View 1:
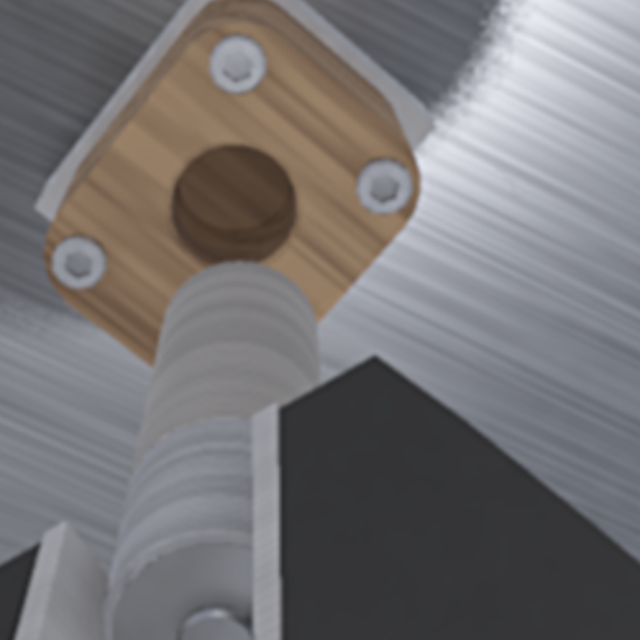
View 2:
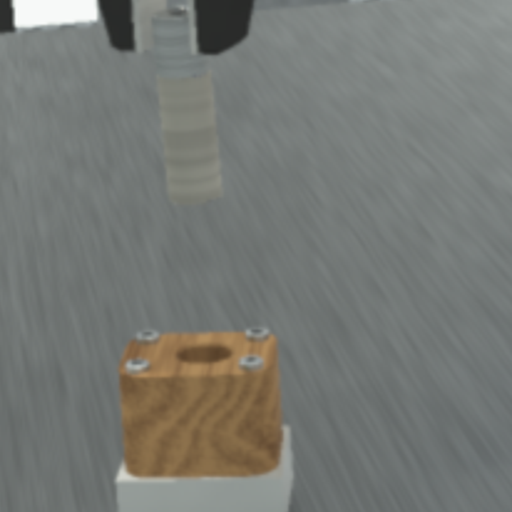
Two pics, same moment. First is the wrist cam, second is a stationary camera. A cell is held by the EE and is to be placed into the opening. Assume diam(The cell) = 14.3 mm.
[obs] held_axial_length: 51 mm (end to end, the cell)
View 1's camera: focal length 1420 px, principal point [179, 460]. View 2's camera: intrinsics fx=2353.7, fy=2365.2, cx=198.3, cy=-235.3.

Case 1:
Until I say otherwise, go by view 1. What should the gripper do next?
Shift the cell 0.9 mm to the left. Then push it straight in.
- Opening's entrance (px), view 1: [233, 209]
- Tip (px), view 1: [239, 334]
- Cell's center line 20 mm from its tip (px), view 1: [233, 426]
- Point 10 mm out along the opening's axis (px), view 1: [233, 232]
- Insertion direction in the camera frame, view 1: [0.04, -0.43, 0.90]
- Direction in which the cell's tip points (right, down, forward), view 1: [0.06, -0.45, 0.89]
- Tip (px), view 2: [195, 197]
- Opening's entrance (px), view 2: [204, 352]
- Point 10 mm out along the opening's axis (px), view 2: [202, 316]
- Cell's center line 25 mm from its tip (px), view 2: [186, 105]
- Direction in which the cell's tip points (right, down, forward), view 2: [0.09, 0.99, 0.09]
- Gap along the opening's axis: 42.5 mm
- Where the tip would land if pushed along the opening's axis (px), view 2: [205, 353]
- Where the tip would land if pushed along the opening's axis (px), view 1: [241, 211]
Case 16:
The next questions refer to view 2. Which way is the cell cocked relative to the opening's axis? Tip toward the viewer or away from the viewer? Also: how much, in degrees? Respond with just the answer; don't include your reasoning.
0°
